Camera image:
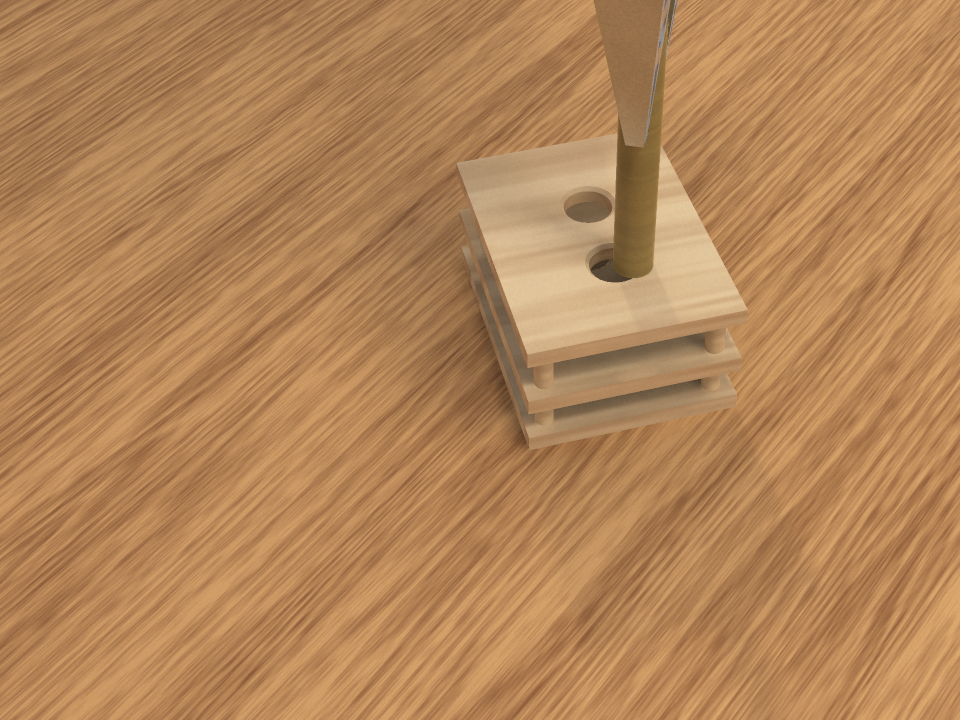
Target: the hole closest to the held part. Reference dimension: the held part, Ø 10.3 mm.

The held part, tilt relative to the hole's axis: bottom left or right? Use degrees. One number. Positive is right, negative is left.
0.0

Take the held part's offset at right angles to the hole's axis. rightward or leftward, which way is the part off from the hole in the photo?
rightward

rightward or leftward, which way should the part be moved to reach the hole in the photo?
leftward

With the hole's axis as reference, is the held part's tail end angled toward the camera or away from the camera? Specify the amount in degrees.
0.0°

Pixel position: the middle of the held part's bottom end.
(633, 264)

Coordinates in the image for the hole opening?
(614, 262)

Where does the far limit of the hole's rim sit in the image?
(615, 245)

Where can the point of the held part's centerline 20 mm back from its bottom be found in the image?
(635, 204)

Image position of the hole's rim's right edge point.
(639, 263)

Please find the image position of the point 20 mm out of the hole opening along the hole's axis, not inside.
(616, 202)

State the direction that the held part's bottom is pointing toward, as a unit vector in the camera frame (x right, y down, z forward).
[0.04, 0.69, 0.72]

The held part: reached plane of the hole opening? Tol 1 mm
Yes

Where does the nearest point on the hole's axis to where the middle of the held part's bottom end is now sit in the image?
(614, 261)

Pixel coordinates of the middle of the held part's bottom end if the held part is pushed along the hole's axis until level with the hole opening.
(633, 264)

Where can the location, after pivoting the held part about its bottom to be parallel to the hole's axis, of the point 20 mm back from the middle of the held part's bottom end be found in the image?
(635, 204)

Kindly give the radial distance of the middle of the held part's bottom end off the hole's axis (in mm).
4.8
